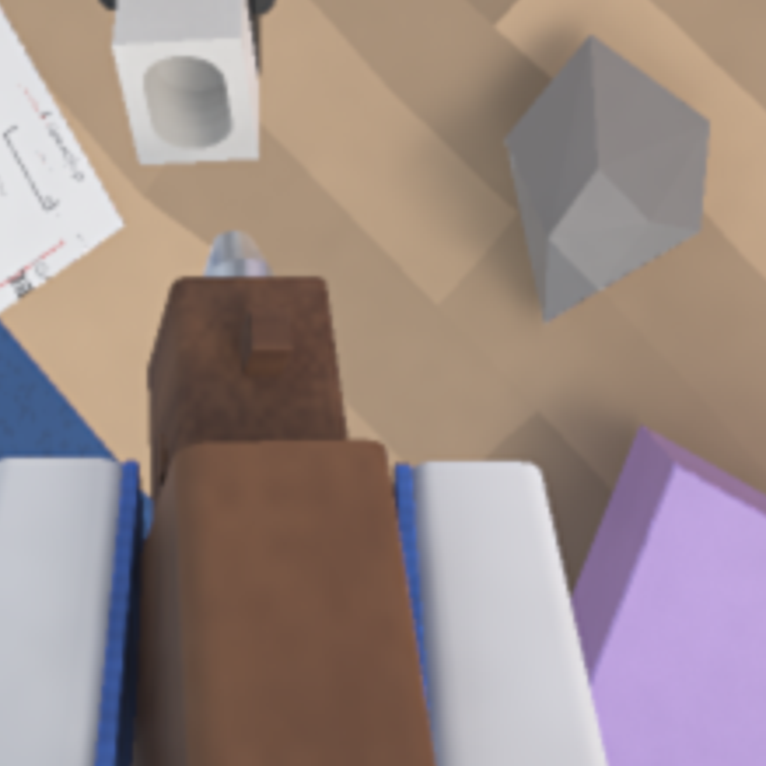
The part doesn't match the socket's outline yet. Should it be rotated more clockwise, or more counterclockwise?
It should be rotated more counterclockwise.
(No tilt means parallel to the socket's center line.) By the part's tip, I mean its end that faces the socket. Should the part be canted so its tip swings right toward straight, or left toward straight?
Right
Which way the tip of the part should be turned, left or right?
It should be turned to the right.
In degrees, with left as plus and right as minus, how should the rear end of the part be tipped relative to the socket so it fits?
+6°
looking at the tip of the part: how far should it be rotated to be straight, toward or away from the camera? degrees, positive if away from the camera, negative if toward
+2°
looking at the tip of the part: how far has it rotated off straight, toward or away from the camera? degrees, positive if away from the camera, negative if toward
-2°
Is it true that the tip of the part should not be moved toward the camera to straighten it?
Yes
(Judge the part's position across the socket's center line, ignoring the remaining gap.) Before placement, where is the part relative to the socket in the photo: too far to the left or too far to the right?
It's too far to the right.
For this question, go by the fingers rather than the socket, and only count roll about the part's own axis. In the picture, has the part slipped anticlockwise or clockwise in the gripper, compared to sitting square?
clockwise
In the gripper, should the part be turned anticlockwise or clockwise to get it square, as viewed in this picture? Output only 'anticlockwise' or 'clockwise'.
anticlockwise
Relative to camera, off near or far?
Far
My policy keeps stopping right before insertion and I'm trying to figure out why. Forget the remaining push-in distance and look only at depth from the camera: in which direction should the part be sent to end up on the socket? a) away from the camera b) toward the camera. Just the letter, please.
b
